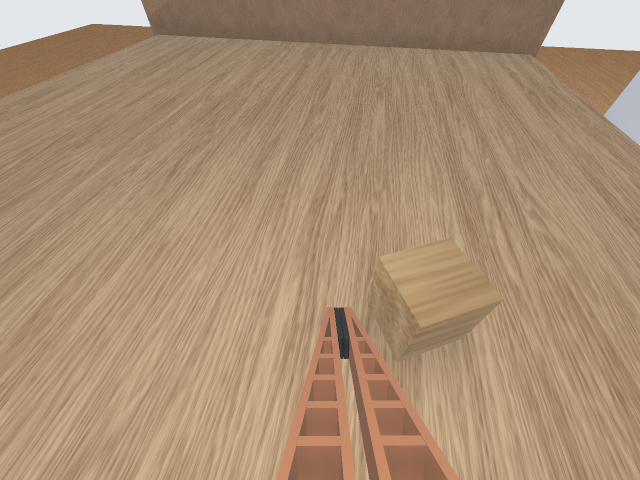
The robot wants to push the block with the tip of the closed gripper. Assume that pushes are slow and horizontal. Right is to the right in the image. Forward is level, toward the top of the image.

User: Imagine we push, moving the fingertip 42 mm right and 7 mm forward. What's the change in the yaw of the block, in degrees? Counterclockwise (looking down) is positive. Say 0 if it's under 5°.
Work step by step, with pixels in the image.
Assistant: The push goes from (338, 316) to (420, 303).
In the image, it goes mostly right.
The center of mass is at (423, 300). Projected to the push's height, it's at (430, 287).
The push's line passes below the center of mass.
Pushing right, below the center of mass, turns it counterclockwise.
Answer: 13

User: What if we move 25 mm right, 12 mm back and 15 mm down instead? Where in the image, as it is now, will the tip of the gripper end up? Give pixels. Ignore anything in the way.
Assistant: (387, 351)

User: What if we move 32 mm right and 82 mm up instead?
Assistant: (479, 176)

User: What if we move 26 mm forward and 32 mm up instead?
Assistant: (340, 232)

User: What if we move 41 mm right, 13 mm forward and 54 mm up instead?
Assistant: (455, 217)
